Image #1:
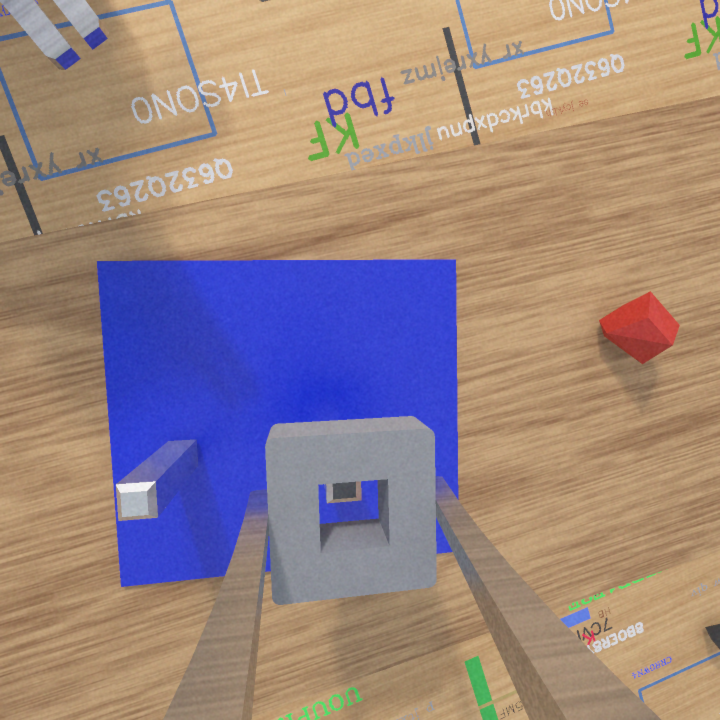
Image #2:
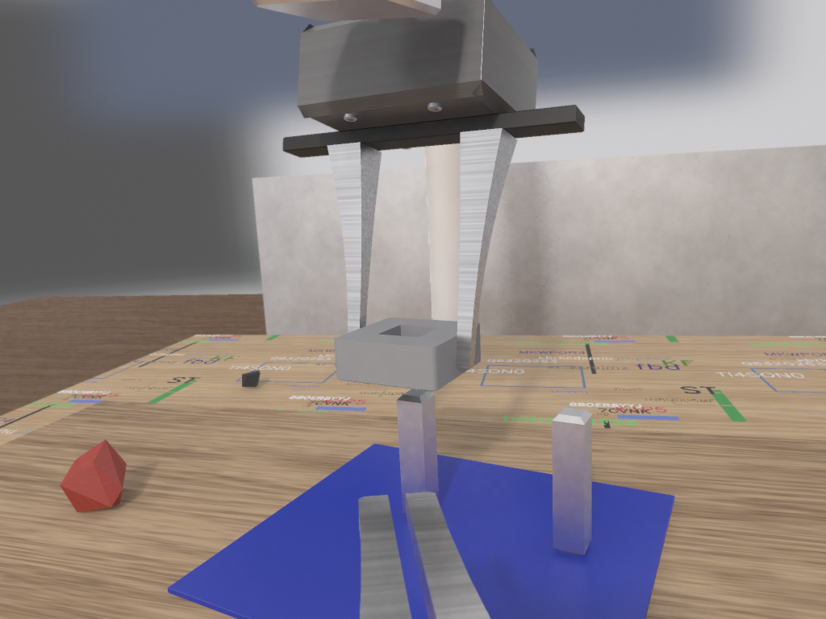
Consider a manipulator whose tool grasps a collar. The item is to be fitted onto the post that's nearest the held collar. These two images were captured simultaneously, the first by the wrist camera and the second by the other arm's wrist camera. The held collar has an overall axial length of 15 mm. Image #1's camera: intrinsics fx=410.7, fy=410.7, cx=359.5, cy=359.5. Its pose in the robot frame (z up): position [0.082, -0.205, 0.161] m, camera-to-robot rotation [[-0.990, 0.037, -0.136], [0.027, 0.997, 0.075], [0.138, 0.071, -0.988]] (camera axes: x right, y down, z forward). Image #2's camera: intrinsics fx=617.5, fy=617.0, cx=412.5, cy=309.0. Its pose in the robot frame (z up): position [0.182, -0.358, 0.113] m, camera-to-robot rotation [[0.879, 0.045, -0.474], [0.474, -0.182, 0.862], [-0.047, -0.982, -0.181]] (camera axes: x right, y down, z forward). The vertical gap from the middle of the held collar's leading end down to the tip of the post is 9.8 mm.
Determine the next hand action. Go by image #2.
It's lined up and straight, so slide it straight on.
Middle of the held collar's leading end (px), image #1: (347, 491)
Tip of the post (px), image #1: (344, 487)
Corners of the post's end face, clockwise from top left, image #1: (332, 476), (355, 474), (356, 497), (333, 499)
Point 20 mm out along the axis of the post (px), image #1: (352, 516)
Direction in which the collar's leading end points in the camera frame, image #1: [-0.14, -0.07, 0.99]
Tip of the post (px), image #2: (415, 392)
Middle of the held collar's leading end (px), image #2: (411, 369)
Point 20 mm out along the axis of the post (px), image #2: (413, 342)
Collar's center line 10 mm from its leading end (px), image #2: (409, 344)
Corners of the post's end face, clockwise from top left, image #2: (402, 394), (411, 388), (427, 390), (419, 396)
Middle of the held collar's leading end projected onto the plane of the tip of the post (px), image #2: (412, 394)
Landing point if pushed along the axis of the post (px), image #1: (344, 479)
